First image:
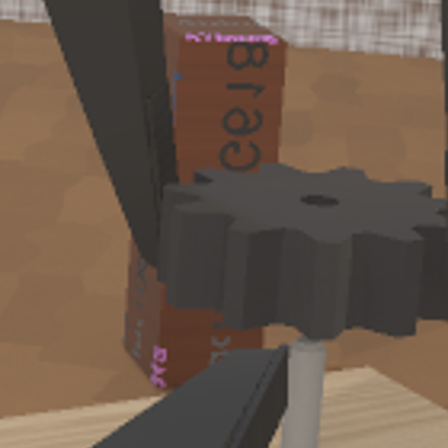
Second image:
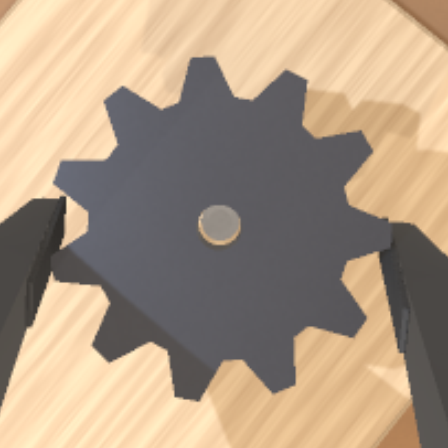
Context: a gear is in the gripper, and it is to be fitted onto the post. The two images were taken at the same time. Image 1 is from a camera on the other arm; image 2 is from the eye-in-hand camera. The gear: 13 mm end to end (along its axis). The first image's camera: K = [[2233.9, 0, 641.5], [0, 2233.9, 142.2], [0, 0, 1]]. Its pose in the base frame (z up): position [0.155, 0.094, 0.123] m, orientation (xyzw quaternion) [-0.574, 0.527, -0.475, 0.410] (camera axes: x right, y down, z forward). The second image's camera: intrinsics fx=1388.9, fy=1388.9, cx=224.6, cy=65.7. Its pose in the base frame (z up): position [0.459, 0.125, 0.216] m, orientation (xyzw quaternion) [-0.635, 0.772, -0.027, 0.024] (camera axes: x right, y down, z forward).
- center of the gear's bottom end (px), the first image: (312, 292)
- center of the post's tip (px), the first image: (308, 340)
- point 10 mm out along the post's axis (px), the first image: (314, 271)
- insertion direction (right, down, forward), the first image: [-0.11, 0.97, 0.21]
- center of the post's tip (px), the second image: (220, 221)
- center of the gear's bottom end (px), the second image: (219, 223)
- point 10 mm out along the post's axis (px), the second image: (219, 224)
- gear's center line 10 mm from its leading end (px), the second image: (219, 226)
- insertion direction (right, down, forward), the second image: [0.00, 0.07, 1.00]
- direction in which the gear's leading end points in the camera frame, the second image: [0.00, 0.08, 1.00]
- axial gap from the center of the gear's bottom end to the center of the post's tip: 7 mm
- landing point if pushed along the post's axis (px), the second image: (220, 221)
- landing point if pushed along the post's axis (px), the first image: (308, 340)
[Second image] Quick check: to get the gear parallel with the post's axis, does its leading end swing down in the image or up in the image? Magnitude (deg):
0 degrees
